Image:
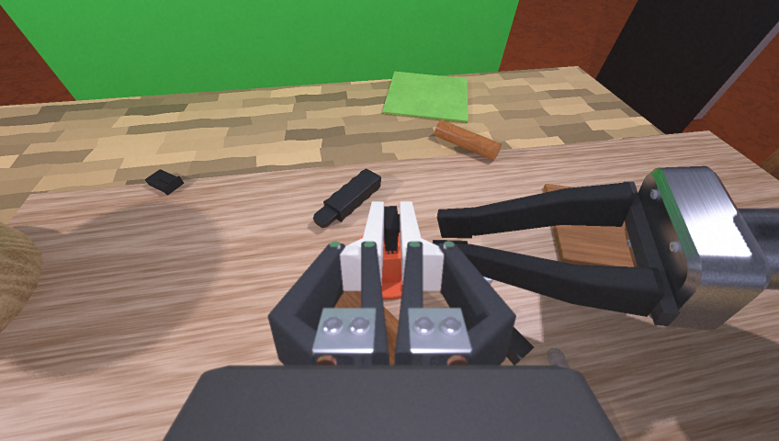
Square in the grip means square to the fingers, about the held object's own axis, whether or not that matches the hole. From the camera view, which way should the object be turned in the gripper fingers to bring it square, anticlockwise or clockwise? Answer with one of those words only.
clockwise

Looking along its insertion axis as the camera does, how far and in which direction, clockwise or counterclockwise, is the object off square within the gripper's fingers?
It's 5.5° counterclockwise off square in the fingers.

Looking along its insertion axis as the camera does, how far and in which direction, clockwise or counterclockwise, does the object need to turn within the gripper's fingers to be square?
It needs to turn 5.5° clockwise in the fingers.
